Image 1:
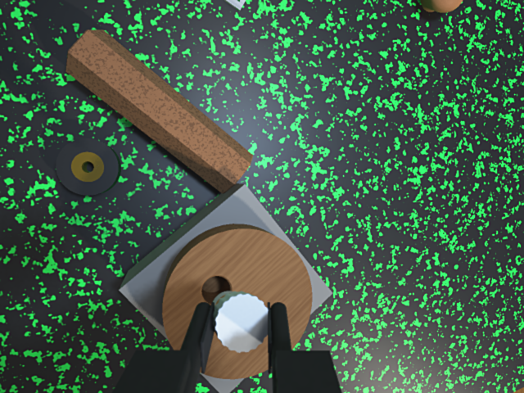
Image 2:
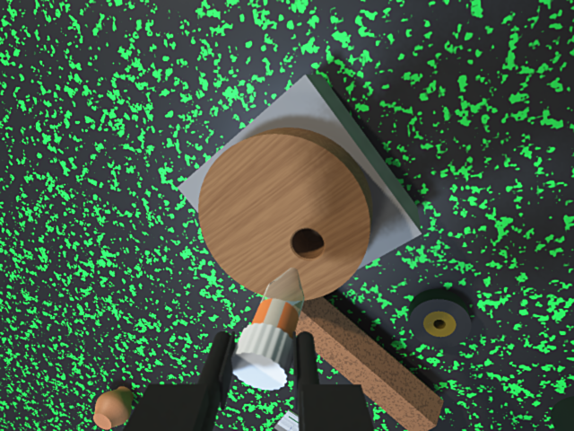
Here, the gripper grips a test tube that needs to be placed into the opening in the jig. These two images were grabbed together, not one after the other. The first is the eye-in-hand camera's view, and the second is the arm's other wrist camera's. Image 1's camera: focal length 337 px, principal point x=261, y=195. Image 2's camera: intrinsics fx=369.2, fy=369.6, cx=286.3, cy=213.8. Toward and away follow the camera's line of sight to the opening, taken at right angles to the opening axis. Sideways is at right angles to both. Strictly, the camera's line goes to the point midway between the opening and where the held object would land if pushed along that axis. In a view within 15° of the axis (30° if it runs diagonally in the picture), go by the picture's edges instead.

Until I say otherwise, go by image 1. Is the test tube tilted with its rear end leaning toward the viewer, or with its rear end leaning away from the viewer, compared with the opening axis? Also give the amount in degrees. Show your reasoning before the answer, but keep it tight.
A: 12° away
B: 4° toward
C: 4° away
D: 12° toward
Tip at x=224, y=305
50 mm back along its center line: x=240, y=319
If it were straight, that would be at x=241, y=347
The difference has a component of 23.5 px toward the viewer
At about 2.18 px/mm, that's 23.5 / 2.18 = 10.8 mm
Its rear end leans asin(10.8 / 50) = 12° that way, so its tip points away from the viewer
=> D
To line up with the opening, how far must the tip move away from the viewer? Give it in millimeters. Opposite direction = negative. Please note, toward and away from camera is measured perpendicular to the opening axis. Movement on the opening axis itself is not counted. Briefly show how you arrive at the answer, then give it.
Image 1: tip at x=224, y=305, opening at x=216, y=290
Image 2: tip at x=293, y=271, opening at x=307, y=244
Let g be the gap along the axis, d the offset away from image 1's camera, and s the offset to the right in image 1
s ≈ 1.1 mm
In image 1 it looks 9.2 mm out along the axis: 0.34 g + 0.94 d - 0.01 s = 9.2
In image 2 it looks 15.0 mm out along the axis: 0.47 g - 0.64 d + 0.61 s = 15.0
Solving: g = 29.4 mm, d = -0.8 mm
=> 0.8
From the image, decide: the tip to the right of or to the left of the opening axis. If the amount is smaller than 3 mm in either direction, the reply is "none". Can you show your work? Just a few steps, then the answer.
Tip at x=224, y=305, opening at x=216, y=290
Gap along the axis ≈ 29.7 mm
Pushed straight in, it lands at x=217, y=288
Its miss has a component of 1.7 px to the right
Scale that way ≈ 1.56 px/mm
Offset = 1.7 / 1.56 = 1.1 mm
=> none
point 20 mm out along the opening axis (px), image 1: x=220, y=301
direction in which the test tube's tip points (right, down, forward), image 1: [-0.25, 0.18, 0.95]
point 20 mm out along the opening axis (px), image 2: x=299, y=260
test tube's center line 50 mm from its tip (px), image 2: x=263, y=355
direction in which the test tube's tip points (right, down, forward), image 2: [0.25, -0.55, 0.80]
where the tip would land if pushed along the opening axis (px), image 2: x=306, y=246
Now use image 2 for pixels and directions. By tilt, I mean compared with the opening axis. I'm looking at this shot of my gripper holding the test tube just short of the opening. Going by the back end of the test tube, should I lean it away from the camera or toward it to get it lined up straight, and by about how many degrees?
Toward the camera, 12°
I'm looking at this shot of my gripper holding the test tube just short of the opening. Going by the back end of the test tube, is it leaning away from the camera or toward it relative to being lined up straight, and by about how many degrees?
Away from the camera, 12°
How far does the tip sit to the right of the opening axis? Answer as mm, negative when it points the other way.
-0.2
